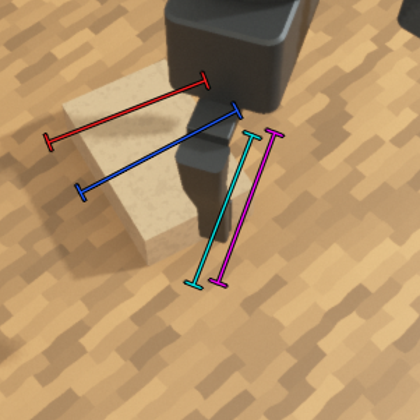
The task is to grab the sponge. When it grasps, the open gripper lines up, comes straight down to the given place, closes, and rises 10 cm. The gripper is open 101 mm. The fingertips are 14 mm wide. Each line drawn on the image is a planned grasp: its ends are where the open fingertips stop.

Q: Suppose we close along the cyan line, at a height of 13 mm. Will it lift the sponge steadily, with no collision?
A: No
